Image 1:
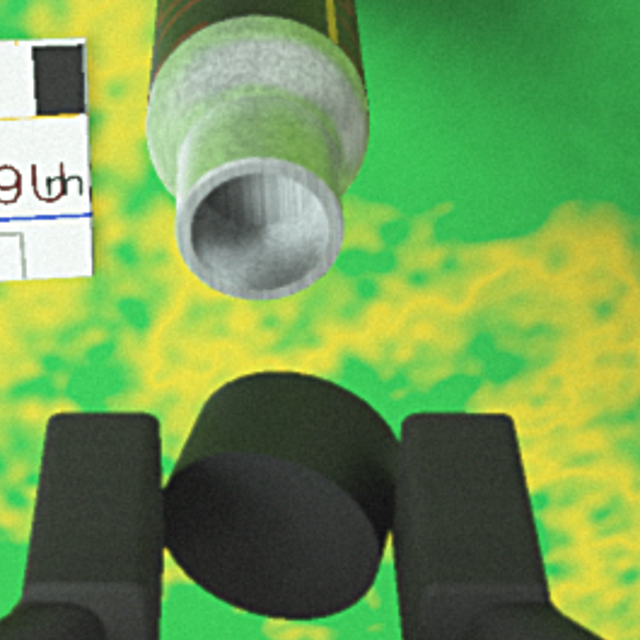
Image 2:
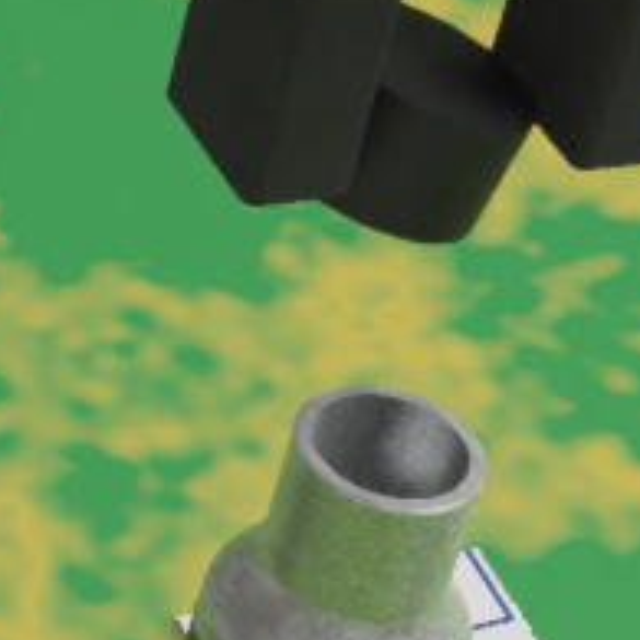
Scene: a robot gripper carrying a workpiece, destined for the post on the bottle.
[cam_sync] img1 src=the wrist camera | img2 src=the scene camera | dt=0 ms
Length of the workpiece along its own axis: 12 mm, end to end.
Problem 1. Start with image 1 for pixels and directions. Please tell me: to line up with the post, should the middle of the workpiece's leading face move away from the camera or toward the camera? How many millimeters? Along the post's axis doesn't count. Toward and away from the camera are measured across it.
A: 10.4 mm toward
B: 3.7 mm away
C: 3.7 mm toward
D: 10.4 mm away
A

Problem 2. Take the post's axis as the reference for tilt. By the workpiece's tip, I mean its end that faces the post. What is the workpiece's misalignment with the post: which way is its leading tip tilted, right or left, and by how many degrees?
Right, 16 degrees

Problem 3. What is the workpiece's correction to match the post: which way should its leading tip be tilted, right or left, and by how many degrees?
Left, 16 degrees

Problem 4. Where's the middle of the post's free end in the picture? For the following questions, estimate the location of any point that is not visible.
(259, 233)

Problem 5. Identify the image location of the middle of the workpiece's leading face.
(299, 454)

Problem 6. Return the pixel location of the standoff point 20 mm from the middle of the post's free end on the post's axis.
(261, 350)

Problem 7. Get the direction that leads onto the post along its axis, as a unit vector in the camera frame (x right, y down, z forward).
[0.00, -0.65, 0.76]

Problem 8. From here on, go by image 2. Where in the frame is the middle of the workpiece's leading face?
(363, 173)

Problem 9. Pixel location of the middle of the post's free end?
(390, 446)

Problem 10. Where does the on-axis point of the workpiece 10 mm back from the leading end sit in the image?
(417, 79)

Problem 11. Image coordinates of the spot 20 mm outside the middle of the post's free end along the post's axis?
(446, 270)

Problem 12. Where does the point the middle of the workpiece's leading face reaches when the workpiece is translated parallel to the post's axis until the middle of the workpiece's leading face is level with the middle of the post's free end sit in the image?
(303, 378)

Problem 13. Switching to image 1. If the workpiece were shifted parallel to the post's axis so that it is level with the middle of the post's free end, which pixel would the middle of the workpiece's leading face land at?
(293, 313)

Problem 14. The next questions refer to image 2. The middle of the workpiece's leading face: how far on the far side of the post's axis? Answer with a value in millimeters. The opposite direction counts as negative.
5.9

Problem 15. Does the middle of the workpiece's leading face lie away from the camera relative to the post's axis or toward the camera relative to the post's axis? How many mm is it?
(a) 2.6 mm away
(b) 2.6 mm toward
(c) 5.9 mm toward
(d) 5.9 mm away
d
